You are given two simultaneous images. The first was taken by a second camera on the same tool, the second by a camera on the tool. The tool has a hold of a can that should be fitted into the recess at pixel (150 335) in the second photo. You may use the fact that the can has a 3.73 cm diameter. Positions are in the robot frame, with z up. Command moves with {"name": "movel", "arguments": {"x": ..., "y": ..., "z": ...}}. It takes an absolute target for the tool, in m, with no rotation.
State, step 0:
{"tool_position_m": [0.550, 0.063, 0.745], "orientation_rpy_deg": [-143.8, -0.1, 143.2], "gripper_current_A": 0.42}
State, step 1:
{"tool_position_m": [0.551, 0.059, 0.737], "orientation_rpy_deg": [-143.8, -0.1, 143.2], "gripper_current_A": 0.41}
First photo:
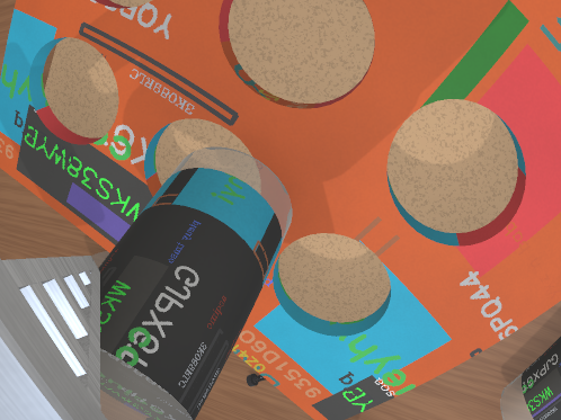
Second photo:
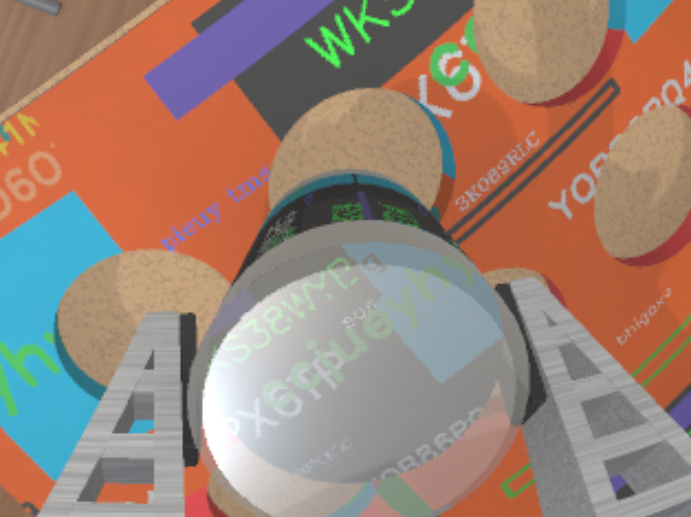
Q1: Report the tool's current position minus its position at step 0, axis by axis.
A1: [0.001, -0.004, -0.008]
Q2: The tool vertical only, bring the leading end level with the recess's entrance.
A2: {"name": "movel", "arguments": {"x": 0.551, "y": 0.059, "z": 0.730}}
